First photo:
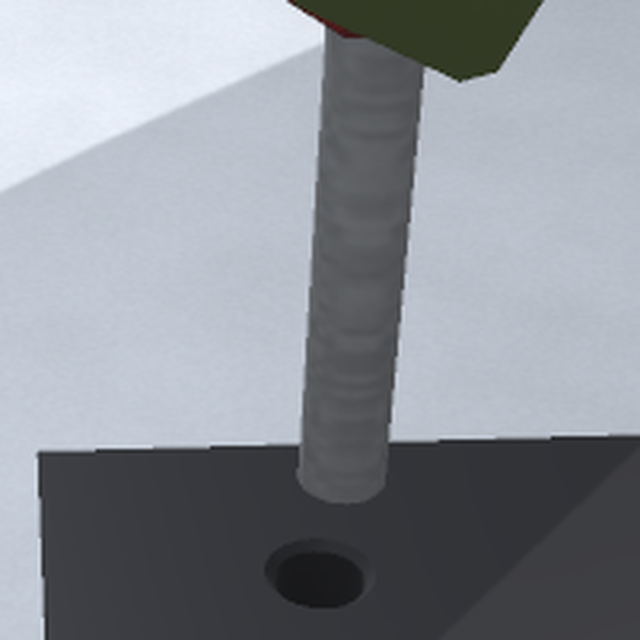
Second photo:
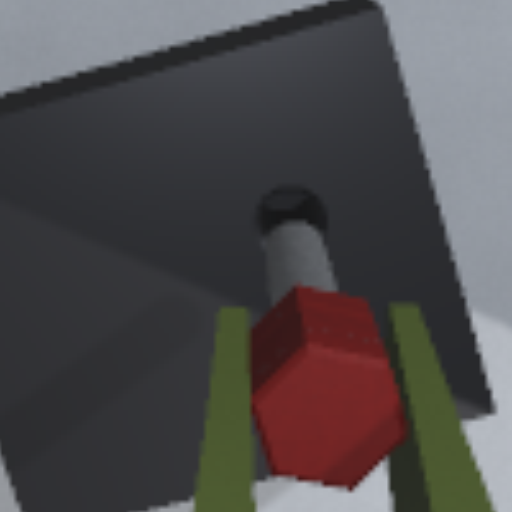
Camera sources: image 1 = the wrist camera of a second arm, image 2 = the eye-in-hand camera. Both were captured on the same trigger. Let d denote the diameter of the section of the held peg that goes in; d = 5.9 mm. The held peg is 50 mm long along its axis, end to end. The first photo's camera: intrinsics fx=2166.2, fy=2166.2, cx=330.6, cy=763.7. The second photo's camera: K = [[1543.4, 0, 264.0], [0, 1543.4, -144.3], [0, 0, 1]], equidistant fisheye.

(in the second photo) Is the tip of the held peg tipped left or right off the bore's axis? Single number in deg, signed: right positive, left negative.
0

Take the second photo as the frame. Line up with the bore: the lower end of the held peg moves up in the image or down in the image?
Up

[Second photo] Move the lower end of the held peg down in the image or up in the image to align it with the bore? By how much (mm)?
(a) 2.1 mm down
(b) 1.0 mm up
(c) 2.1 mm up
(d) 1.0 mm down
b
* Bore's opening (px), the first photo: [319, 572]
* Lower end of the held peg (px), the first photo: [341, 477]
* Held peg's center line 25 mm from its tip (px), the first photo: [368, 137]
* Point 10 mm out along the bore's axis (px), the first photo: [328, 456]
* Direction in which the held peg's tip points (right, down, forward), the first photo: [-0.06, 0.72, 0.69]
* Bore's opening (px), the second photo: [290, 222]
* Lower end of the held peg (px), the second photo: [294, 250]
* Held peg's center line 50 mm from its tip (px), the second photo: [329, 419]
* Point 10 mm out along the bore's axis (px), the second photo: [294, 244]
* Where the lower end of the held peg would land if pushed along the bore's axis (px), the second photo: [290, 231]
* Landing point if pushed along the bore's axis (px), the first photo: [334, 574]

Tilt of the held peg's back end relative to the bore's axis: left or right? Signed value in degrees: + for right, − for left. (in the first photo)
0
